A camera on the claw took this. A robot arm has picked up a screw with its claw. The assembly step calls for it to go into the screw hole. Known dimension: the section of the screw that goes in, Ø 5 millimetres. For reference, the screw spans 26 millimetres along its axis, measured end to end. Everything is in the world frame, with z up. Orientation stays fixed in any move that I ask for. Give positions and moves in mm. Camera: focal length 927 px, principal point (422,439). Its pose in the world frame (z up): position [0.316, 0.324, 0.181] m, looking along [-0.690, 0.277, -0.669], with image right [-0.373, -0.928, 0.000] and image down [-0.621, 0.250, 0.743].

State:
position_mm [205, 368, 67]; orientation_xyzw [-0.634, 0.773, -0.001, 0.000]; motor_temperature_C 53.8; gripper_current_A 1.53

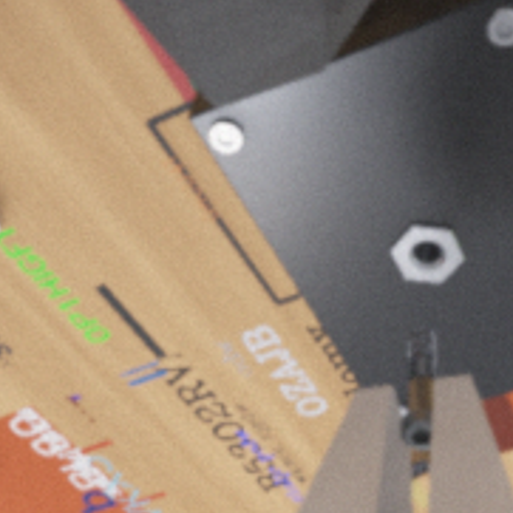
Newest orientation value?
[-0.634, 0.773, -0.001, 0.000]

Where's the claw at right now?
[205, 368, 67]

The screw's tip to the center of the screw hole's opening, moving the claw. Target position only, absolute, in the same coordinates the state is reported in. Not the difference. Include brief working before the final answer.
Now at [205, 368, 67]
Move by [-1, -1, -26]
x: 205 - 1 = 204
y: 368 - 1 = 367
z: 67 - 26 = 41
=> [204, 367, 41]
